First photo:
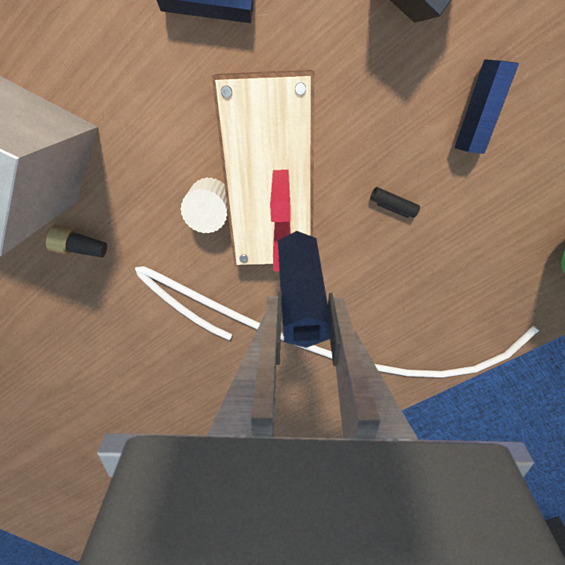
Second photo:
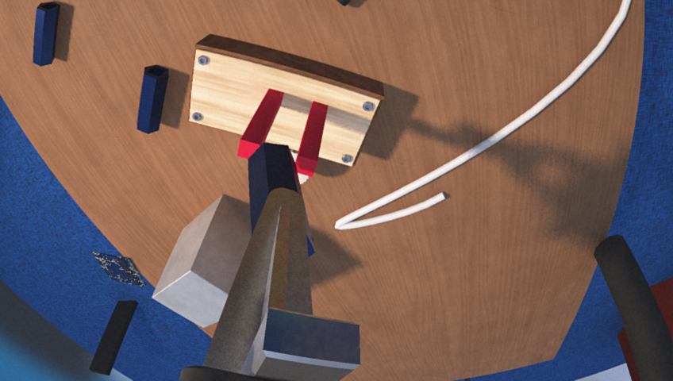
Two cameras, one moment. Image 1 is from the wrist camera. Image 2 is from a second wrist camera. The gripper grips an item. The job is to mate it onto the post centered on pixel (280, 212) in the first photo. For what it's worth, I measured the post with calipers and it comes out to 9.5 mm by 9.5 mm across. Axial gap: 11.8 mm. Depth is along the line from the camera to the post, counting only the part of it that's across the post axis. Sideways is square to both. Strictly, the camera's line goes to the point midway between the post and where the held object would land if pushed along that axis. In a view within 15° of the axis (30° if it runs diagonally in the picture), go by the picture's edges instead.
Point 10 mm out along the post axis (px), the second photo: [242, 163]
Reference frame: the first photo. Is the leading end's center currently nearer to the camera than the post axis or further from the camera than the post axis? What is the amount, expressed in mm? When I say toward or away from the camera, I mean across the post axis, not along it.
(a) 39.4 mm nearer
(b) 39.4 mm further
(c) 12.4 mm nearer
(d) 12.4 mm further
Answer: d
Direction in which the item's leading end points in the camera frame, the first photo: [-0.05, -0.74, 0.67]
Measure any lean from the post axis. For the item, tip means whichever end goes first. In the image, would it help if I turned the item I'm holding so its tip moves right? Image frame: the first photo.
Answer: Yes
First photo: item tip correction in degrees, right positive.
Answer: 2
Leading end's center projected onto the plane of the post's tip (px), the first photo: [296, 236]
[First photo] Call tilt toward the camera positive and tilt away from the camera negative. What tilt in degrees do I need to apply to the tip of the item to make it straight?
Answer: -16°
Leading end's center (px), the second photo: [271, 160]
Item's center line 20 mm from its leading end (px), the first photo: [300, 279]
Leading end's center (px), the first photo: [296, 247]
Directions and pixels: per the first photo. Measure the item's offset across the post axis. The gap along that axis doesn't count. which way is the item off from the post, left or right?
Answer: right
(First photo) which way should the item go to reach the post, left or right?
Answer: left
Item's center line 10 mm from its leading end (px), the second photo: [273, 176]
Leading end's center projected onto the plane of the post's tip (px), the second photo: [277, 145]
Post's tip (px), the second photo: [248, 150]
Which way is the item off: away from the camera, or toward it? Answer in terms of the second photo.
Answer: toward
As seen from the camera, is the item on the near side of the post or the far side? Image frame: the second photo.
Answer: near
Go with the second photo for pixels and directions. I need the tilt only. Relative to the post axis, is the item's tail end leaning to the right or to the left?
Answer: Right
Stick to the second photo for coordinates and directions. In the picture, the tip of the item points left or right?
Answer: left
